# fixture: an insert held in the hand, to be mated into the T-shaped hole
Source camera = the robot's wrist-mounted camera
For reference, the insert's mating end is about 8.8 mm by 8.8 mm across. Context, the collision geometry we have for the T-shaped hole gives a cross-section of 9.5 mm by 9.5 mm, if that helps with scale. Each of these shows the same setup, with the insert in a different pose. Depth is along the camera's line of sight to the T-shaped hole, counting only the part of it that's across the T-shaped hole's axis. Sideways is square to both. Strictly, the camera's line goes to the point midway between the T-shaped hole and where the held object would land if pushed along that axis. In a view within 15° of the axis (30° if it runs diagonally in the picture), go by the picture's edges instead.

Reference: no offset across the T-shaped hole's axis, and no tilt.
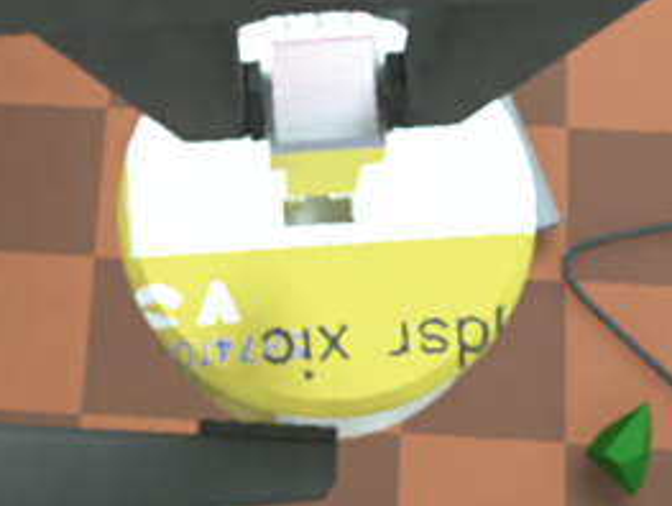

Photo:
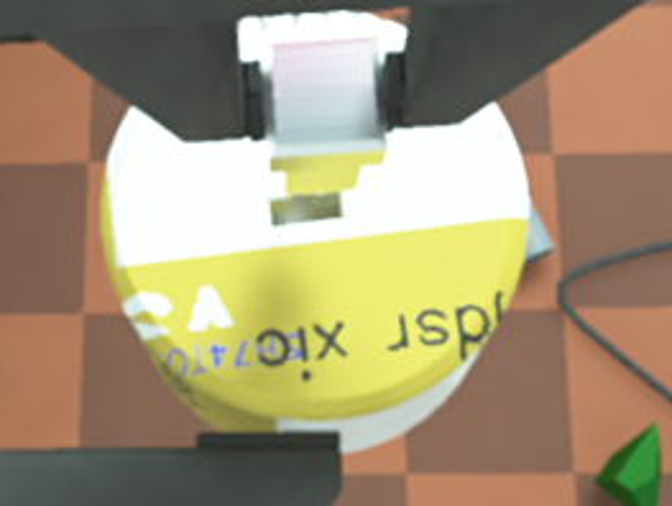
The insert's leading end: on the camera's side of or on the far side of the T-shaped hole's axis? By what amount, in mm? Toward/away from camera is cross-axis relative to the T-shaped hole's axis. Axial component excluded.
0.4 mm to the far side
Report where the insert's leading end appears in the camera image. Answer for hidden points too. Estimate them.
(318, 158)
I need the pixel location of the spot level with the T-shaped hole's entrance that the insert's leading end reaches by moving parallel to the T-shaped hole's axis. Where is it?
(317, 184)

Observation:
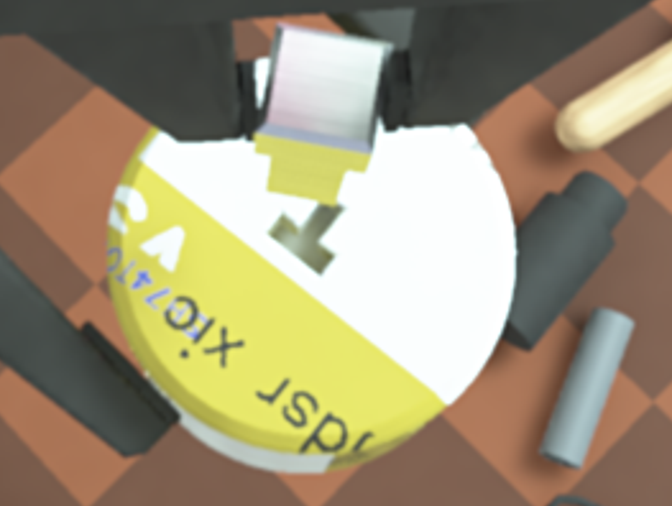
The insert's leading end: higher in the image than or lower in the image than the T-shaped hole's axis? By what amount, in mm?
2.8 mm higher
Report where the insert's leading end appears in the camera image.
(306, 165)
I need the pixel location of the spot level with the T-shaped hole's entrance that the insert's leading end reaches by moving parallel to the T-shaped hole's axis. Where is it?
(300, 207)

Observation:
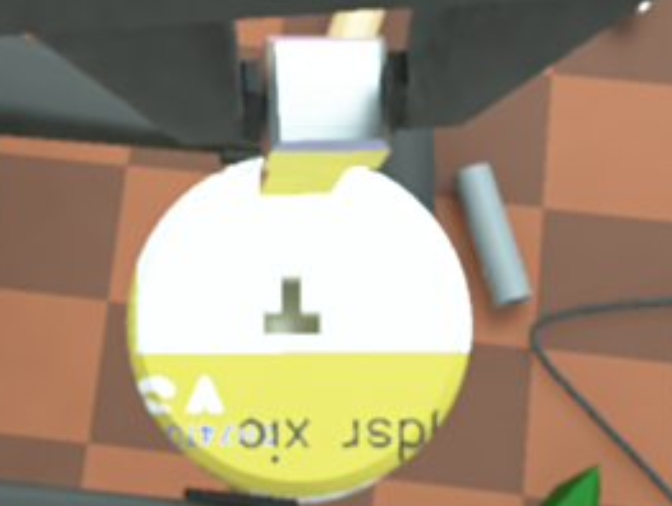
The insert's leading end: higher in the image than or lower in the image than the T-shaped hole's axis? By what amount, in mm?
8.1 mm higher
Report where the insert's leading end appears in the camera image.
(292, 161)
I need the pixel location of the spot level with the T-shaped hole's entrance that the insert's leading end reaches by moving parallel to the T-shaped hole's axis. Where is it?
(291, 256)

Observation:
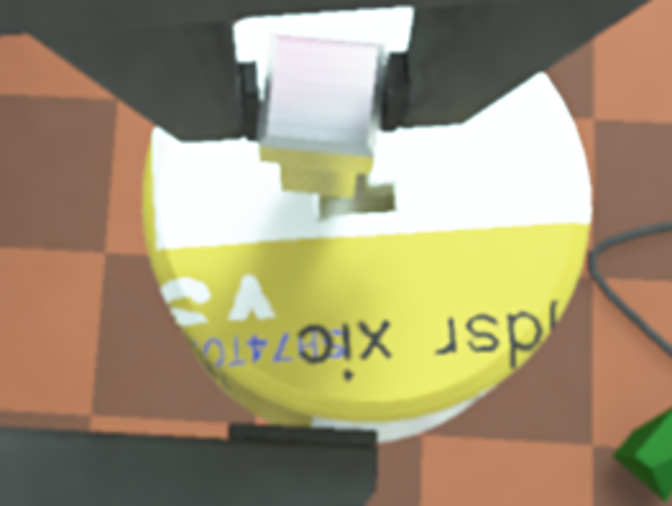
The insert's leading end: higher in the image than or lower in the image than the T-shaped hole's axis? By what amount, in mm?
1.5 mm higher
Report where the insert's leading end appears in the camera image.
(319, 159)
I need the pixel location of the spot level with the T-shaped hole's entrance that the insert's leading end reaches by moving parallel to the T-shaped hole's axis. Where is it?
(319, 165)

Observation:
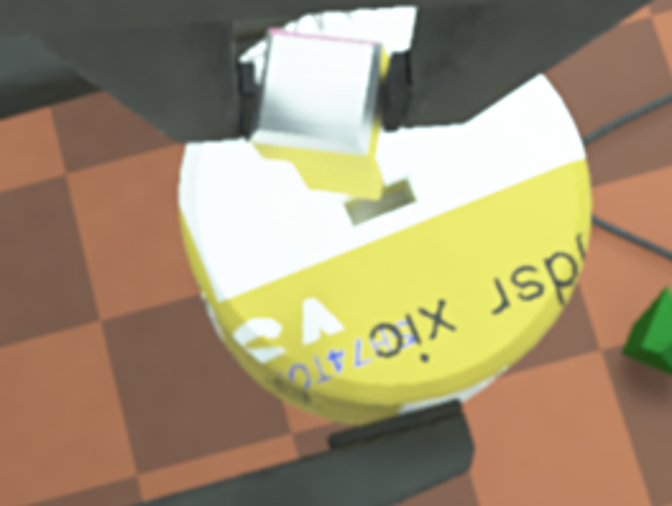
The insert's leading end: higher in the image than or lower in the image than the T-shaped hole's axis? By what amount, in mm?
1.8 mm lower
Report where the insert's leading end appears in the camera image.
(349, 160)
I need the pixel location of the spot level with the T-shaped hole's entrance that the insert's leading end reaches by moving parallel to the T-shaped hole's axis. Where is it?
(344, 195)

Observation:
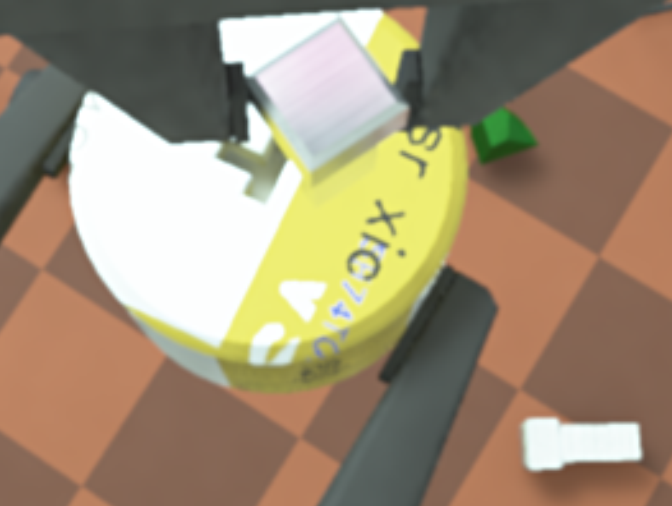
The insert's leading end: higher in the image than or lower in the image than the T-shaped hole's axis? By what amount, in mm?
6.3 mm lower
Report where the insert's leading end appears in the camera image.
(324, 160)
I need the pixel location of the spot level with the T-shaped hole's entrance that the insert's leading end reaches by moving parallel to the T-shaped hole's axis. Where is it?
(323, 204)

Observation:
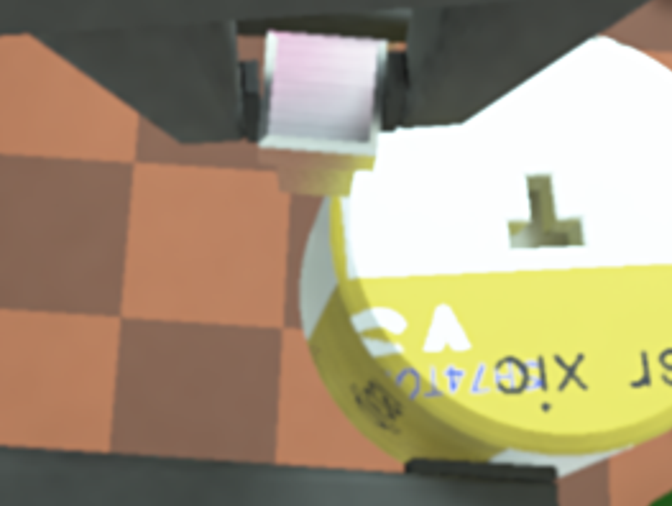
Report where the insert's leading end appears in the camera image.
(317, 160)
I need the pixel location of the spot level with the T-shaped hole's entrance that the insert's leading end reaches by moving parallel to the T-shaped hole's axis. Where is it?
(313, 170)
